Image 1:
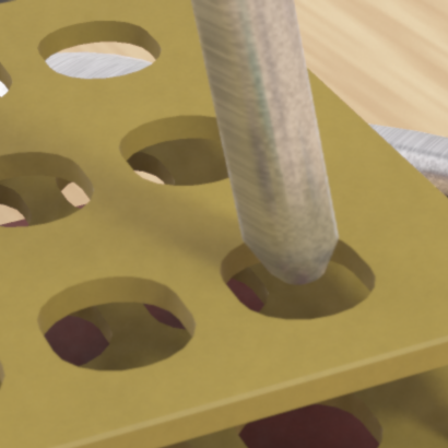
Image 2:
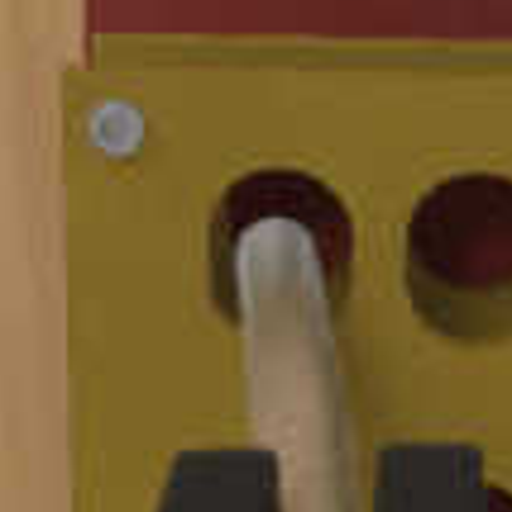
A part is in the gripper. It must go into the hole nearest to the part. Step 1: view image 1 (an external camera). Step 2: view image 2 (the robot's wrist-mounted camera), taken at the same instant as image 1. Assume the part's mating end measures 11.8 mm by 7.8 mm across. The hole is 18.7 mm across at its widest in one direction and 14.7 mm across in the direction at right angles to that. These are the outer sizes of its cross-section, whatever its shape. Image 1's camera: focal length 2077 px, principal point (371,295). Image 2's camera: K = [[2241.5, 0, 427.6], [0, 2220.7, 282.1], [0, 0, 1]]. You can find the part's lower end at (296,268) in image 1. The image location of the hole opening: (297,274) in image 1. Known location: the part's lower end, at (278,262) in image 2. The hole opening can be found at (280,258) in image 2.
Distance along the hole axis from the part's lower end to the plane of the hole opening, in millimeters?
0.5 mm

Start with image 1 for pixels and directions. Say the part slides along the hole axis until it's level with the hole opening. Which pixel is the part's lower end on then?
(296,272)

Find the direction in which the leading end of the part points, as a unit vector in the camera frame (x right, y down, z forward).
[0.15, 0.84, 0.52]

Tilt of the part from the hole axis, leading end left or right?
right

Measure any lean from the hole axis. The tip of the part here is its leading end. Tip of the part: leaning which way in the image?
Right

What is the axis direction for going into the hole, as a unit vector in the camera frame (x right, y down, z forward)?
[0.04, 0.86, 0.51]

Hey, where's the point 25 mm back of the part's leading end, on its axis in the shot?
(252,52)

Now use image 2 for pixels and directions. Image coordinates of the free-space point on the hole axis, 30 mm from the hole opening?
(256,349)

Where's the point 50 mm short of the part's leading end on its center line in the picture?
(304,450)

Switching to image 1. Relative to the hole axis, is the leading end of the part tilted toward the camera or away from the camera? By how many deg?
away, 1°

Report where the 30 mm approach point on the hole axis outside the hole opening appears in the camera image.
(278,6)

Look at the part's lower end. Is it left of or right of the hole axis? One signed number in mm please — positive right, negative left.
0.0

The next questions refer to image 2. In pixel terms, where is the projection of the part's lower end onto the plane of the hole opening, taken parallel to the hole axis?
(279,261)

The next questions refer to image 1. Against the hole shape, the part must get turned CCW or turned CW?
CW

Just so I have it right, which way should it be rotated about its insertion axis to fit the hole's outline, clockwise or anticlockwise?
Clockwise
